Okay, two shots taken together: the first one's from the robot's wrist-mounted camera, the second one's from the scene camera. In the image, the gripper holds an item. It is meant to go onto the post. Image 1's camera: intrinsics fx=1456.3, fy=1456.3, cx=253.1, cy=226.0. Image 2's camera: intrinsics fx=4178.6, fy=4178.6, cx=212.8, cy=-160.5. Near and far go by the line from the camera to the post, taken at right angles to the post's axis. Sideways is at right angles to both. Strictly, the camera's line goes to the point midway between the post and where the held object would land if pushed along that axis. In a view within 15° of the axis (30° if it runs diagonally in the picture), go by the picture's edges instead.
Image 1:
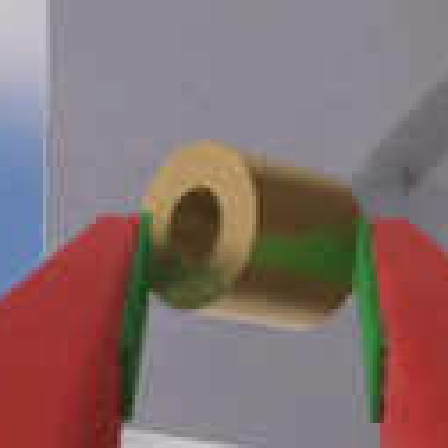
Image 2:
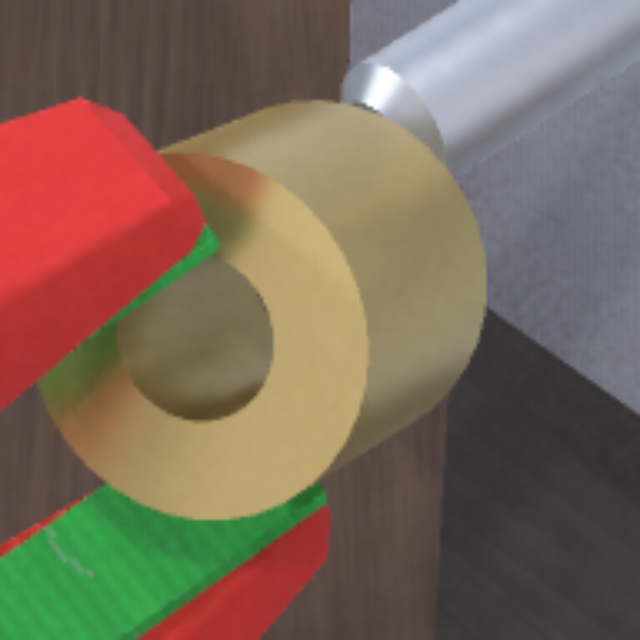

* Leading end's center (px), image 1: [305, 249]
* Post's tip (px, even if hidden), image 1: [292, 256]
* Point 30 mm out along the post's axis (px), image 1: [214, 324]
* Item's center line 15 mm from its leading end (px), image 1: [218, 230]
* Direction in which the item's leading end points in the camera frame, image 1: [0.70, 0.16, 0.69]
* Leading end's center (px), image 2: [325, 270]
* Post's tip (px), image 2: [373, 143]
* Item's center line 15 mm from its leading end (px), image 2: [222, 322]
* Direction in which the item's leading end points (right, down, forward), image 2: [0.39, -0.09, 0.91]
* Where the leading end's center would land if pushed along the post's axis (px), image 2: [409, 215]
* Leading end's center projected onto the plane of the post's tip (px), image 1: [320, 236]

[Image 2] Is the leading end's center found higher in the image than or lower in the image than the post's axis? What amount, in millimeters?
Lower, 4.6 mm

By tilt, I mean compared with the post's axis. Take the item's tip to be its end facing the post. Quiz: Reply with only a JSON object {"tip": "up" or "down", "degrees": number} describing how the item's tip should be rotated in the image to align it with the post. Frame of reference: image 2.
{"tip": "up", "degrees": 3}

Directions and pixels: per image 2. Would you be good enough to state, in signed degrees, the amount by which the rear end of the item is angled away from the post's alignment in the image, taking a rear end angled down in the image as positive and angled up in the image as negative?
-3°

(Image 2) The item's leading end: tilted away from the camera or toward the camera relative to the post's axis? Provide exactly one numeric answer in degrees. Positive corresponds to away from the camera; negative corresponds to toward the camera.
35

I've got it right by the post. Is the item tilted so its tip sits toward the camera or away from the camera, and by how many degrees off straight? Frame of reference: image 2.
Tip away from the camera, 35°

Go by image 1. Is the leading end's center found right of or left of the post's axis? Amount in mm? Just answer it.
Right, 3.7 mm

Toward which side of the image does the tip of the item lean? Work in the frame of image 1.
Right

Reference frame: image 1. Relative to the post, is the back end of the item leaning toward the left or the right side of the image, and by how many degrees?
Toward the left side, 28 degrees
